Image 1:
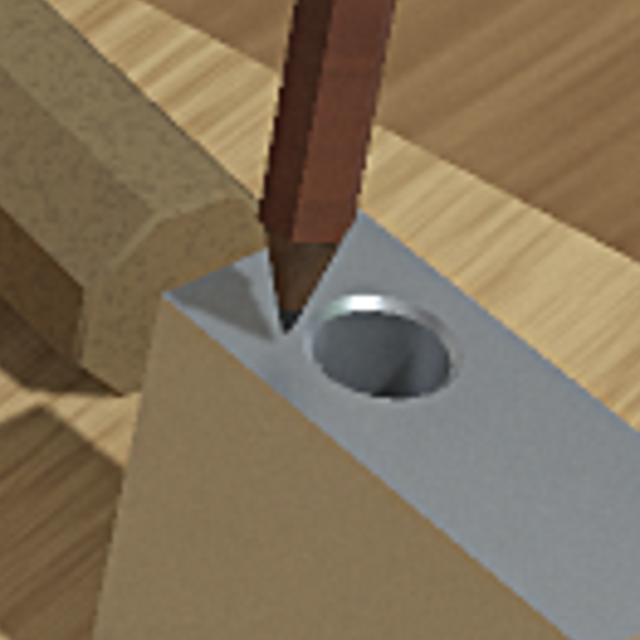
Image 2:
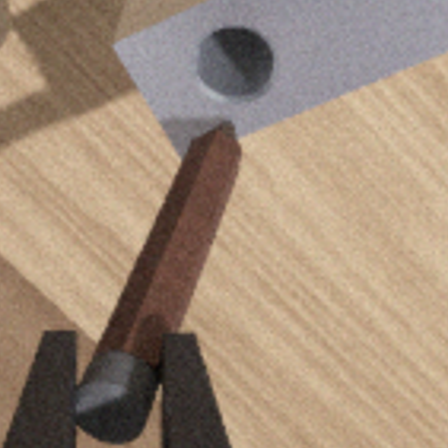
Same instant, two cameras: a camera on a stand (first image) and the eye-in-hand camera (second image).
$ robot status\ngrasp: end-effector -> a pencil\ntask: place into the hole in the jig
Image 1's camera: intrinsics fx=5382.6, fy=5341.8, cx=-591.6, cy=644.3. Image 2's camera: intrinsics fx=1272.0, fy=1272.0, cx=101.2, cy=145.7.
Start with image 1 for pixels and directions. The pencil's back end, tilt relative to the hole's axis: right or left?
Left
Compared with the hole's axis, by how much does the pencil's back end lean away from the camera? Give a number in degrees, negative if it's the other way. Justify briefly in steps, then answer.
If it were straight, the pencil would be seen about 51° from end-on
It's seen about 59° from end-on
Its back end leans 59 - 51 = 8° away from the camera, so its leading end points towards the camera
=> 8
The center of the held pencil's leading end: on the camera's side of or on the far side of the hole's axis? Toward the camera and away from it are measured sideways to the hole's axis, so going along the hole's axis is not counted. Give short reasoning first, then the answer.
Image 1: leading end at (286, 330), hole at (382, 347)
Image 2: leading end at (230, 120), hole at (234, 64)
Let g be the gap along the axis, d the offset away from image 1's camera, and s the offset to the right in image 1
s ≈ -10.1 mm
In image 1 it looks -0.5 mm out along the axis: 0.78 g + 0.62 d + 0.01 s = -0.5
In image 2 it looks 0.5 mm across the axis (right is positive): -0.96 d + 0.29 s = 0.5
Solving: g = 2.3 mm, d = -3.6 mm
=> Camera's side
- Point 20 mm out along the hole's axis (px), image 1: (418, 199)
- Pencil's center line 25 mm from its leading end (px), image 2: (203, 185)
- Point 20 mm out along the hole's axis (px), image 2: (228, 114)
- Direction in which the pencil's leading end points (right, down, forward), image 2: [0.27, -0.47, 0.84]
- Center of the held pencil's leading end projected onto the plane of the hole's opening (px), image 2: (230, 115)
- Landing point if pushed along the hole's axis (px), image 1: (282, 347)
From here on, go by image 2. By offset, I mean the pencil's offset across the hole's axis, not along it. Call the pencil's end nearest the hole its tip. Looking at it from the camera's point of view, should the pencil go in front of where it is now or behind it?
front
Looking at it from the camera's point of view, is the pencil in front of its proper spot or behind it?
behind
